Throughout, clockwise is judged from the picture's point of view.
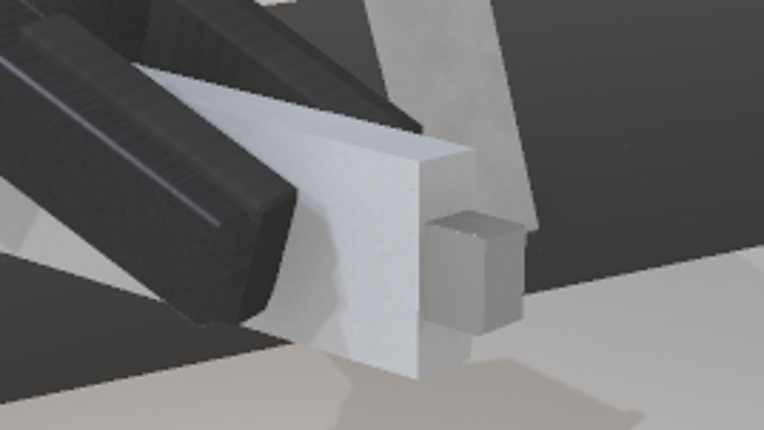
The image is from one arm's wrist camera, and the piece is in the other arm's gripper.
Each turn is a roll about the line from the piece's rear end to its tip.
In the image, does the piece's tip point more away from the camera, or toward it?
Toward

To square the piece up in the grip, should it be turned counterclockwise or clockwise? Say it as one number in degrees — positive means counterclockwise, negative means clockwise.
11.6
